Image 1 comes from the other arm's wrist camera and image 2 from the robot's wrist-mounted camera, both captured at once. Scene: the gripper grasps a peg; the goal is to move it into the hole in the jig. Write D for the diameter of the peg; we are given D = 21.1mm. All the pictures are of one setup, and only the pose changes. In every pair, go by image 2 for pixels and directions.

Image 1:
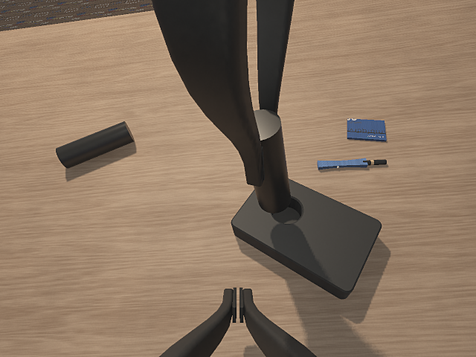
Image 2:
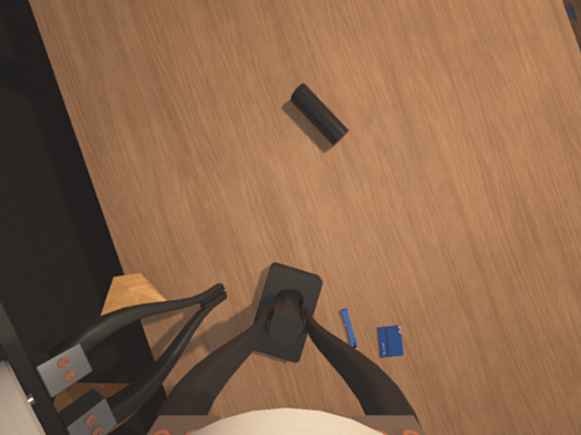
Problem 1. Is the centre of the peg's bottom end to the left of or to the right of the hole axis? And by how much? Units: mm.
left, 5.6 mm

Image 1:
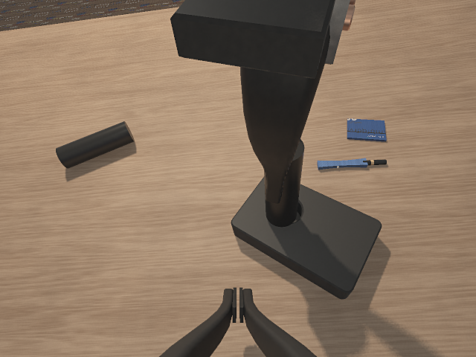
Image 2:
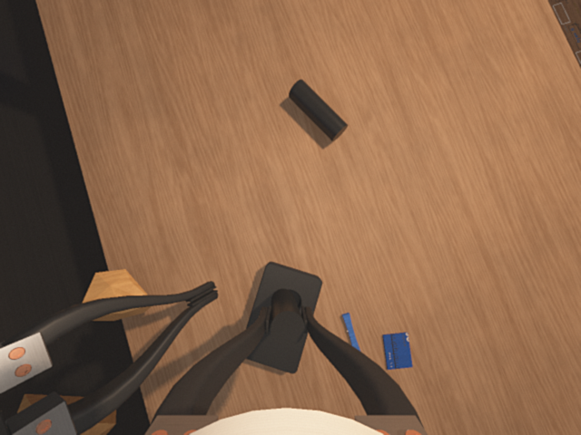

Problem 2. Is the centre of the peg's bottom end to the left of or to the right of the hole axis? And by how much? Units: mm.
left, 5.7 mm
